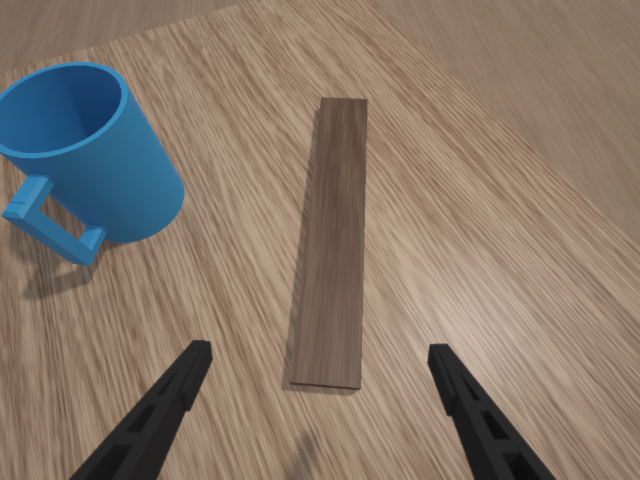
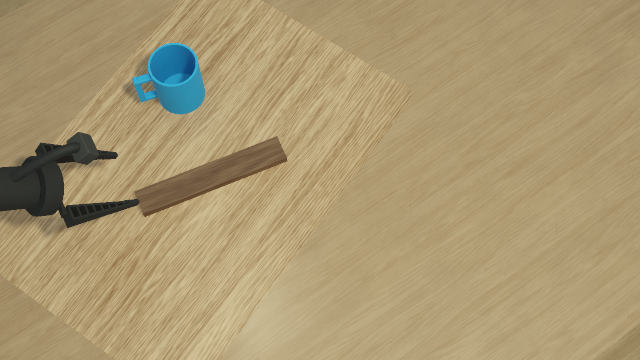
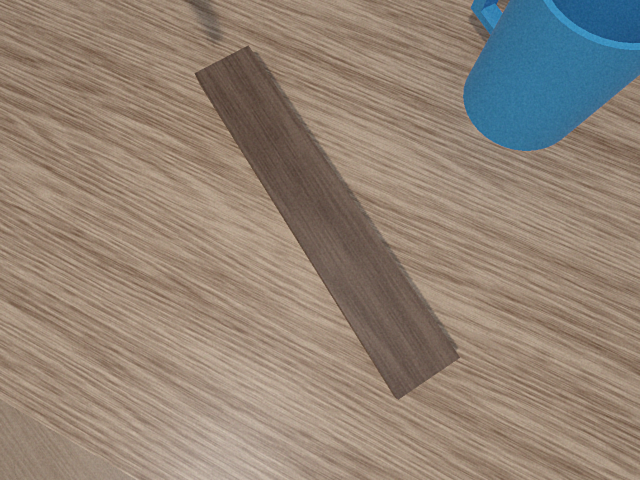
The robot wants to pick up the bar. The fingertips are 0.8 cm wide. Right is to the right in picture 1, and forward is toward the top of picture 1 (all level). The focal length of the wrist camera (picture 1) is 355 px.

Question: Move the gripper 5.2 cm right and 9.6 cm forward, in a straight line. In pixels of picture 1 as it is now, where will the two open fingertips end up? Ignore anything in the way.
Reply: [350, 141] and [509, 142]

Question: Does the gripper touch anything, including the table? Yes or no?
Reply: No

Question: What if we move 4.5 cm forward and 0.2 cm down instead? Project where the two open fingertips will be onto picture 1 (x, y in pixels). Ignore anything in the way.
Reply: [229, 238] and [410, 239]

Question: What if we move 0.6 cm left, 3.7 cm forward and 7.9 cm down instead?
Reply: [249, 311] and [375, 313]

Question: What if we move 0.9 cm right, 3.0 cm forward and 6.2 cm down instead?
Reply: [268, 316] and [407, 317]

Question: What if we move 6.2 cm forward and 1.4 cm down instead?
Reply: [239, 220] and [400, 222]
